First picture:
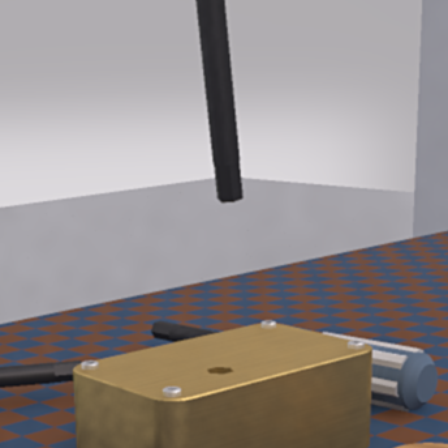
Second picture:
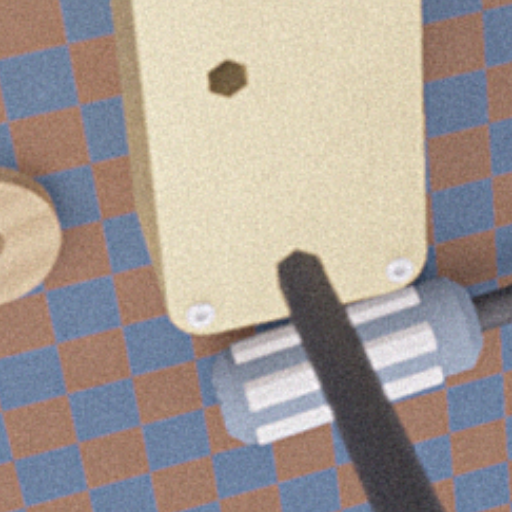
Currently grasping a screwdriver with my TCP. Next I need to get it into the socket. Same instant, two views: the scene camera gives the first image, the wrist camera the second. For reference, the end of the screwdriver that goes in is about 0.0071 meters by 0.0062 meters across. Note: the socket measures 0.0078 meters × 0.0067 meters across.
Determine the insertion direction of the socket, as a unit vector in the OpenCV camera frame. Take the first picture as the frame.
[0.04, 0.96, 0.29]

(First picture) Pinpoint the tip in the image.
(230, 199)

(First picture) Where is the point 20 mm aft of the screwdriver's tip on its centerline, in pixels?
(222, 123)

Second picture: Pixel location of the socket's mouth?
(227, 78)

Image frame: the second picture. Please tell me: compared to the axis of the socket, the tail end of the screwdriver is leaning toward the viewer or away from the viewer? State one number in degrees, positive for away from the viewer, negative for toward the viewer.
-9

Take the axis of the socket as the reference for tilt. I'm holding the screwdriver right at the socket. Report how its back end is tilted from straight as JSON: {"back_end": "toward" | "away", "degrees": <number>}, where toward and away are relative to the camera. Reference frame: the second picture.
{"back_end": "toward", "degrees": 9}

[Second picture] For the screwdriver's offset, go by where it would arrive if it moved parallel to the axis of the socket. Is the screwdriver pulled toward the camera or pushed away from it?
pushed

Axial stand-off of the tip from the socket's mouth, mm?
45.8 mm

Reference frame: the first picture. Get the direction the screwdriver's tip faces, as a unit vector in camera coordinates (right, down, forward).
[0.14, 0.91, 0.40]

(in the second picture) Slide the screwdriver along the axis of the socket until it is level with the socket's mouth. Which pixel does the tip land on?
(222, 96)

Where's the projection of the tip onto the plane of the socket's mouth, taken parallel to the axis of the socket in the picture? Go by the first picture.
(231, 369)

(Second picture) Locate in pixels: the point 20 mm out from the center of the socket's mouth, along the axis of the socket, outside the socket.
(258, 146)

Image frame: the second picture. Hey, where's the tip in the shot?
(297, 269)

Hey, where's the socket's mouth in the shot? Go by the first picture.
(220, 370)

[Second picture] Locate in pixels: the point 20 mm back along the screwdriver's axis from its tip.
(332, 346)
